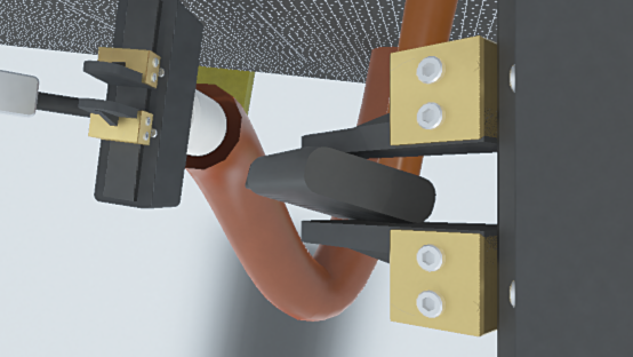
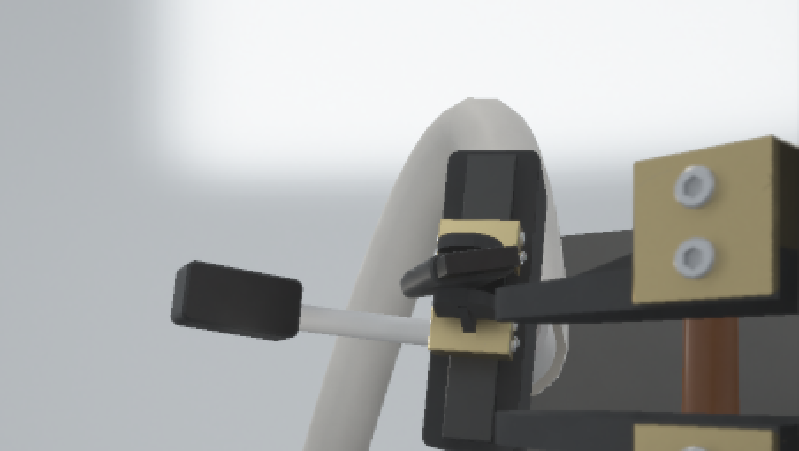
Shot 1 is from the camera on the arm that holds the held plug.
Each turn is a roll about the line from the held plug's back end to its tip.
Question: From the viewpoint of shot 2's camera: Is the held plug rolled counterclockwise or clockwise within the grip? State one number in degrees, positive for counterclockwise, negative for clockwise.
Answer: 16

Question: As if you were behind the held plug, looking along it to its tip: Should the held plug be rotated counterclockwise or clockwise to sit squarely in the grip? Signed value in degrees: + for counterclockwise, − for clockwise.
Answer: 16

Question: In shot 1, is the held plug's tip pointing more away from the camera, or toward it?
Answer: Away

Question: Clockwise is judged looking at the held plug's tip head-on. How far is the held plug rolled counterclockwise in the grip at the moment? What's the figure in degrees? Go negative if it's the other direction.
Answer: 16

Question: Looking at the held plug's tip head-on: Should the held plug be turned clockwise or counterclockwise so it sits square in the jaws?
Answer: Clockwise
